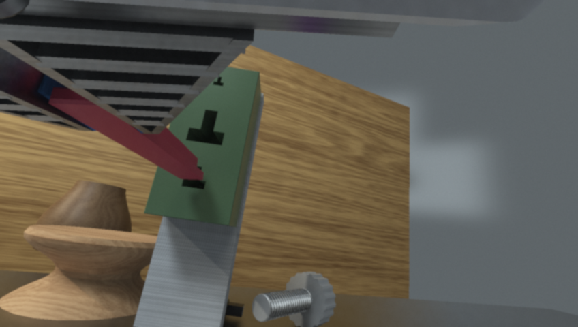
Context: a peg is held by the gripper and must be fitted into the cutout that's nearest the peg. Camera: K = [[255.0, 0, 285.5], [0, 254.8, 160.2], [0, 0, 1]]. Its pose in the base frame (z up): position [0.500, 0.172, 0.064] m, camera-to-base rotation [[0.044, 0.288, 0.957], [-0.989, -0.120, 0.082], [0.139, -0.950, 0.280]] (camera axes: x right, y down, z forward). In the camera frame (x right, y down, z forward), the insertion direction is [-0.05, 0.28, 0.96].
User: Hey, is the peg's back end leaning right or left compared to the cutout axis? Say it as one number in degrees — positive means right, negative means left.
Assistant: 0

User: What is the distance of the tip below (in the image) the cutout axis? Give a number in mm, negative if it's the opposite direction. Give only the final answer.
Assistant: -3.1

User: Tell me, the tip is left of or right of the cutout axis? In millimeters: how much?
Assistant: right, 0.5 mm

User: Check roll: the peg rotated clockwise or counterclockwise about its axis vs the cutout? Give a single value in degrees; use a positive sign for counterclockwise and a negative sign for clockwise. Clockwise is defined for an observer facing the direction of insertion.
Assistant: 7

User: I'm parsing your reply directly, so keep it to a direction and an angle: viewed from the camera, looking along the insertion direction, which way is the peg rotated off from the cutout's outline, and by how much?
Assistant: counterclockwise 7°

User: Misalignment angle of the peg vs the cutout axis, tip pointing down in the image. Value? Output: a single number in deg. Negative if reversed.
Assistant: -1

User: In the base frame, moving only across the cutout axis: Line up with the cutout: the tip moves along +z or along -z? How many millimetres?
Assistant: -z, 3.2 mm

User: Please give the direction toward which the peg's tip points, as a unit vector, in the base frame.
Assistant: [0.99, 0.10, 0.01]

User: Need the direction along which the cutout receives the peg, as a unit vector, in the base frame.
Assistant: [1.00, 0.09, 0.00]

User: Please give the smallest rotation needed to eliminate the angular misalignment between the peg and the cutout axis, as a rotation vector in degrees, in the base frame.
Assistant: [0, 1, -1]

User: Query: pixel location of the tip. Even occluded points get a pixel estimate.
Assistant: [193, 169]

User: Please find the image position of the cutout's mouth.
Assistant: [195, 177]

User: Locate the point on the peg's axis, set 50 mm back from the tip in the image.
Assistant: [154, 137]

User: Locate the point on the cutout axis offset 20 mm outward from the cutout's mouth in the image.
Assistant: [183, 168]

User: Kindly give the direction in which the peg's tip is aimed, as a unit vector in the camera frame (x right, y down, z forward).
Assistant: [-0.06, 0.27, 0.96]

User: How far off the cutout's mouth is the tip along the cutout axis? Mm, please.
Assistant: 6.5 mm

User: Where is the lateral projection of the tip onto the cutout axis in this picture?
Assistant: [192, 174]

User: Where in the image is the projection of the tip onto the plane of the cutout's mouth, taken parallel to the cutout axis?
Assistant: [196, 171]
